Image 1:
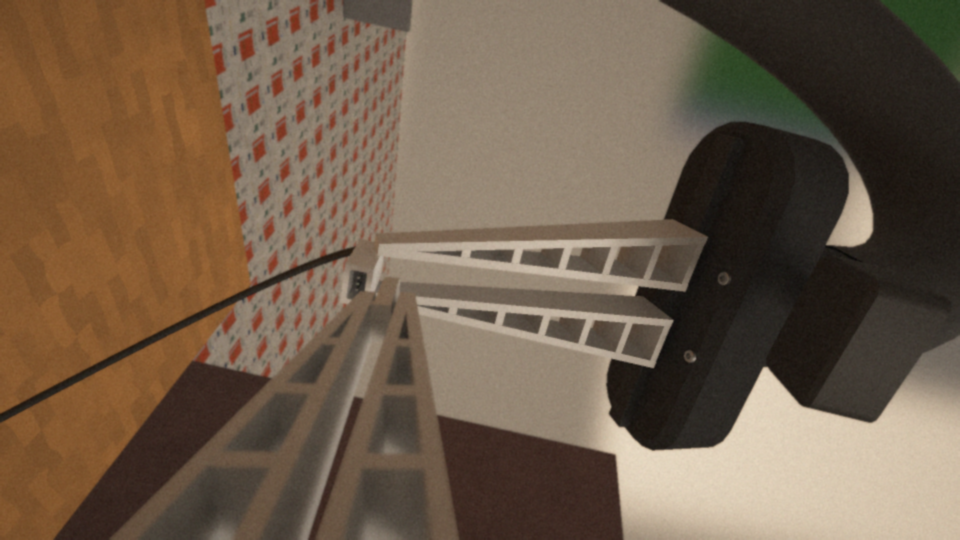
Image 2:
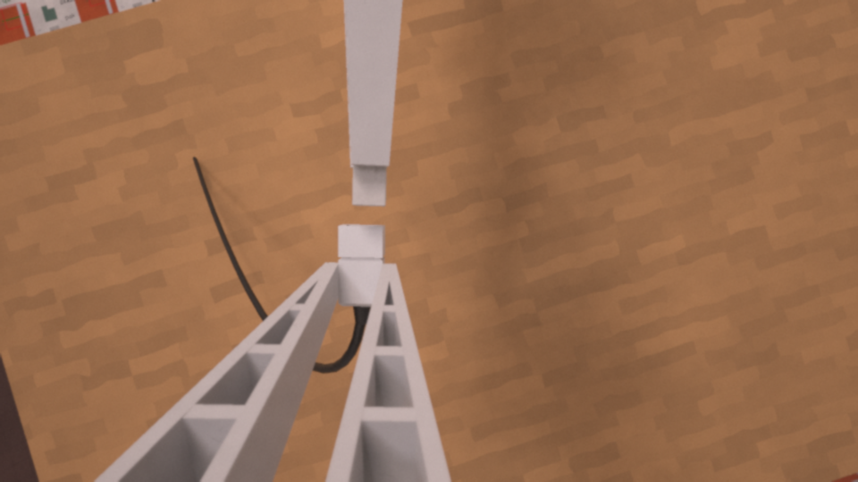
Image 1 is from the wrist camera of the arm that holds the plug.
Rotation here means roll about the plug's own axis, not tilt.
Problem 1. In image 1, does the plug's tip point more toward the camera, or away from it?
away

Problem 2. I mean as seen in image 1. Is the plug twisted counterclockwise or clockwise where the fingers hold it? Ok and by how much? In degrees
3.4° clockwise
